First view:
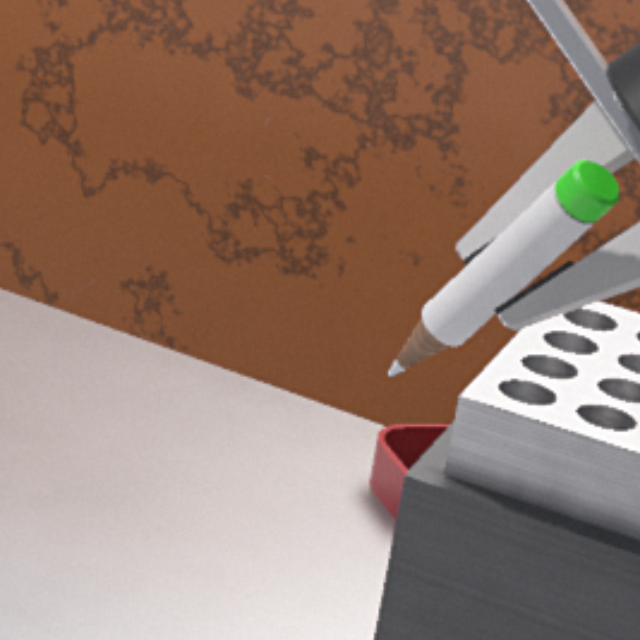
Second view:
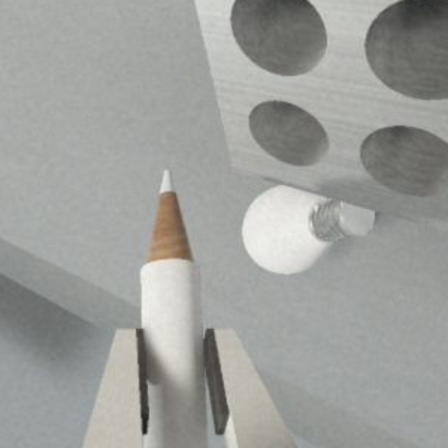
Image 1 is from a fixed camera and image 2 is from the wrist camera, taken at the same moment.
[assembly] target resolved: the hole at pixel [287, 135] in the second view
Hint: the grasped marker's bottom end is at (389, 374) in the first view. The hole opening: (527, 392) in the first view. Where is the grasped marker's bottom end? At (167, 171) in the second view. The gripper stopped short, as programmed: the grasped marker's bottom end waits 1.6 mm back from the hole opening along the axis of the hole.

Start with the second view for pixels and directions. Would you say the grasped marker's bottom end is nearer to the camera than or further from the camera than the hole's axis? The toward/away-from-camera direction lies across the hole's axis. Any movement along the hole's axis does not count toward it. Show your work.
The second view: leading end at (167, 171), hole at (287, 135)
The first view: leading end at (389, 374), hole at (527, 392)
Let g be the gap along the axis, d the offset away from the second view's camera, and s the offset to the right in the second view
s ≈ -16.0 mm
In the second view it looks 20.5 mm out along the axis: 0.81 g + 0.59 d + 0.05 s = 20.5
In the first view it looks -3.6 mm out along the axis: 0.92 g - 0.28 d - 0.28 s = -3.6
Solving: g = 1.6 mm, d = 34.0 mm
=> further
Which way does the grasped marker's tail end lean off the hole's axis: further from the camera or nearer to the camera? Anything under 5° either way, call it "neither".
nearer
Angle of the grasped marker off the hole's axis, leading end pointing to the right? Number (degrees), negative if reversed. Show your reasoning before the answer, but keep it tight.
Leading end at (167, 171)
50 mm back along its center line: (174, 377)
If it were straight, that would be at (46, 340)
The difference has a component of 125.1 px to the right
At about 4.54 px/mm, that's 125.1 / 4.54 = 27.6 mm
Its tail end leans asin(27.6 / 50) = 34° that way, so its leading end points to the left
=> -34
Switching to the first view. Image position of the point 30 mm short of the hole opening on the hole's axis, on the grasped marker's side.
(549, 289)
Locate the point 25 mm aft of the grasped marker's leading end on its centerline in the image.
(443, 324)
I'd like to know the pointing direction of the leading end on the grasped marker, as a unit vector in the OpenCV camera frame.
[-0.41, 0.61, 0.68]
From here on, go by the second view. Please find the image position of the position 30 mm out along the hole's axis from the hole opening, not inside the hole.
(200, 264)
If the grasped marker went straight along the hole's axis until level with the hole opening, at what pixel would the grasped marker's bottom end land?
(171, 166)
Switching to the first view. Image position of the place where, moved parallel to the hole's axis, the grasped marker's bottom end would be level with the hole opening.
(388, 380)
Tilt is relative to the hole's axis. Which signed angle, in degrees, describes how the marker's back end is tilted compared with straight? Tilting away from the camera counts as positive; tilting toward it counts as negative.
-22°
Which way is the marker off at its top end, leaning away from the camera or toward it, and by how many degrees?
Toward the camera, 22°
